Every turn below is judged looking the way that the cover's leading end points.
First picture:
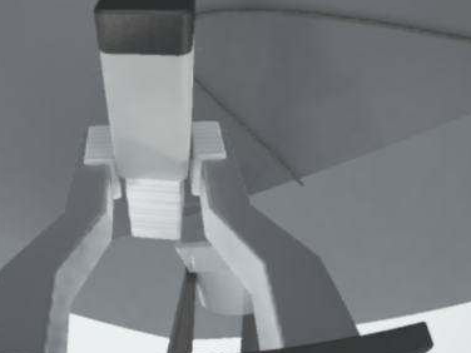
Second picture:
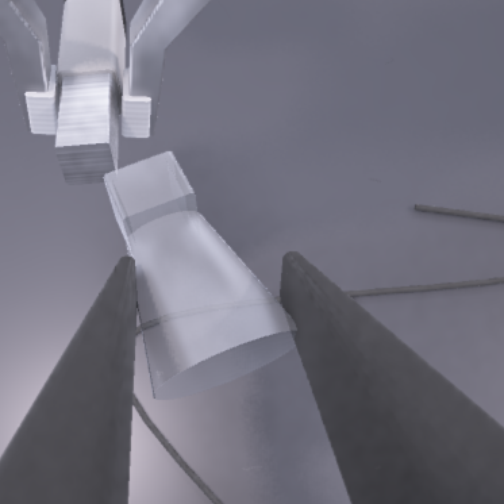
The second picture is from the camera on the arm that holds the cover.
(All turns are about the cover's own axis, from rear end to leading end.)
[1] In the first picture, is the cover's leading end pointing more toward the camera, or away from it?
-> toward

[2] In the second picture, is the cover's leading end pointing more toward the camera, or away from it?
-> away

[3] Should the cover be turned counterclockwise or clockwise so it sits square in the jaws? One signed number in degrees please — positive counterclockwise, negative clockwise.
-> -6
